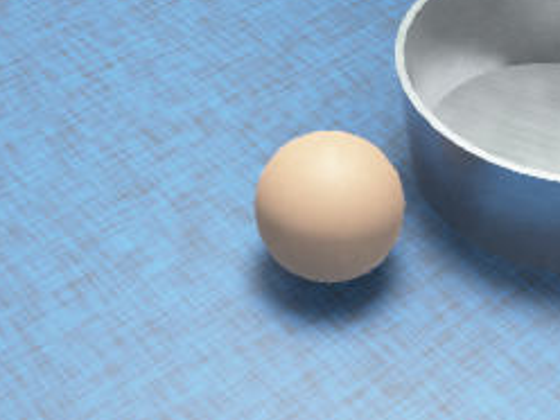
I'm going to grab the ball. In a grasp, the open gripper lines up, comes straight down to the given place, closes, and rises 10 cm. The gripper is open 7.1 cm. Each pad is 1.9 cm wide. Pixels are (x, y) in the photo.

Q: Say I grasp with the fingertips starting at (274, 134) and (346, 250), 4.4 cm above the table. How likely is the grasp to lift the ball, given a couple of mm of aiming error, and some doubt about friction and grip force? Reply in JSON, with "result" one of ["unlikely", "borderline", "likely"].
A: {"result": "borderline"}
